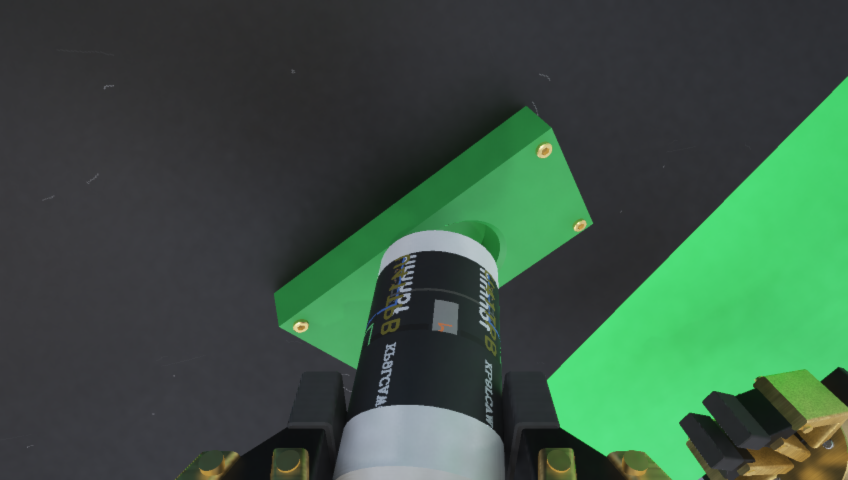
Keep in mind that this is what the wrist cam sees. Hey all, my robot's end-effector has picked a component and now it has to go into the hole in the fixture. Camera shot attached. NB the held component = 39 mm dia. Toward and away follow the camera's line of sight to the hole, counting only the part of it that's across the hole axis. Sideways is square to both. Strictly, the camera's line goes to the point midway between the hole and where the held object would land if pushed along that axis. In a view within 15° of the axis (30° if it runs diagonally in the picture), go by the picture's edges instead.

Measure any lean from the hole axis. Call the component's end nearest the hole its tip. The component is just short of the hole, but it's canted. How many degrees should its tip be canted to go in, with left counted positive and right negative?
+23°
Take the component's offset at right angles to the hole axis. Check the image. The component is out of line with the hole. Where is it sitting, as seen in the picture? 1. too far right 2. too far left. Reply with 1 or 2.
2
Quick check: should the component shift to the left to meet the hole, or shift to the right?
It should shift to the right.
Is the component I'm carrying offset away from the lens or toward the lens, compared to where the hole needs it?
It's offset toward the lens.
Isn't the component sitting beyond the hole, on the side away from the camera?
No
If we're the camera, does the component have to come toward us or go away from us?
away from us
